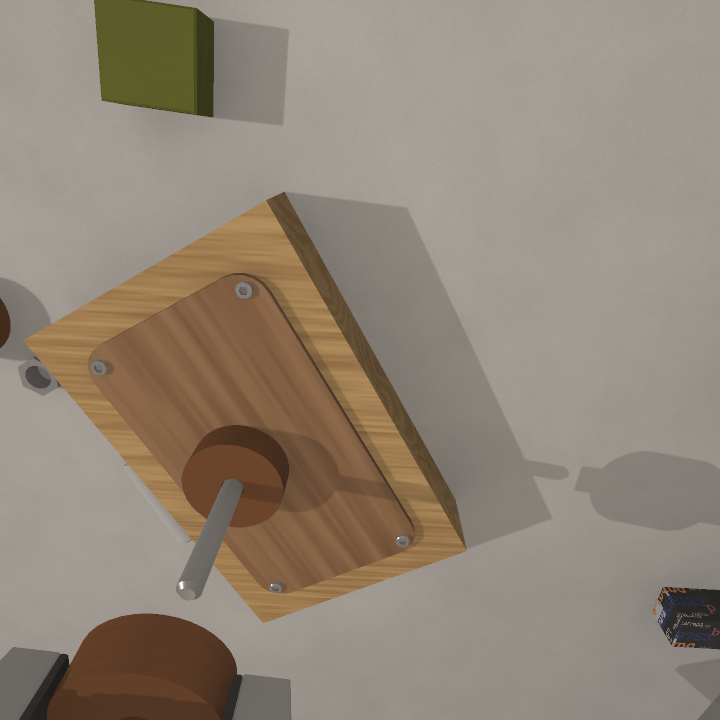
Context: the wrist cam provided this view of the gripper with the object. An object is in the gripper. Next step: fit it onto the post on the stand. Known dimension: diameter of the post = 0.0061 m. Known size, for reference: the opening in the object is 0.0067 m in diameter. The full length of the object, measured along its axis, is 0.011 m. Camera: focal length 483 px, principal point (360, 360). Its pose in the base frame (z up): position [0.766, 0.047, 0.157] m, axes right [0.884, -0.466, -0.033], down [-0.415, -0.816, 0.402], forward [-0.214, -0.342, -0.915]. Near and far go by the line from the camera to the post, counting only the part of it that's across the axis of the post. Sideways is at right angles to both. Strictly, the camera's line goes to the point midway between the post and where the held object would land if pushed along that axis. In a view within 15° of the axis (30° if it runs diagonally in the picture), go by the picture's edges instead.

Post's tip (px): (187, 594)
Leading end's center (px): (159, 665)
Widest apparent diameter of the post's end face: 17 px
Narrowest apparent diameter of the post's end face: 12 px
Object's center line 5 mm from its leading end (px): (149, 691)
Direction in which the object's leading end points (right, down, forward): [0.00, -0.42, 0.91]
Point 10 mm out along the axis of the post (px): (169, 634)
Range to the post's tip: 12.9 cm
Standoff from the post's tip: 16 mm
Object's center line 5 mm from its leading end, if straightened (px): (148, 691)
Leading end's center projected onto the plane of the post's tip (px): (188, 595)
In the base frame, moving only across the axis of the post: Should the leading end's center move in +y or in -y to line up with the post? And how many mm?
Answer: +y, 1 mm
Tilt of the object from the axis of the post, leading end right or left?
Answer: Left
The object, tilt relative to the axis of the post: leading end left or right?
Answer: Left
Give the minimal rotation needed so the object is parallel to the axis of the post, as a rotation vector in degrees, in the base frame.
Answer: [-2, -1, 0]
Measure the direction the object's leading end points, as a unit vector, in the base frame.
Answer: [-0.02, 0.03, -1.00]
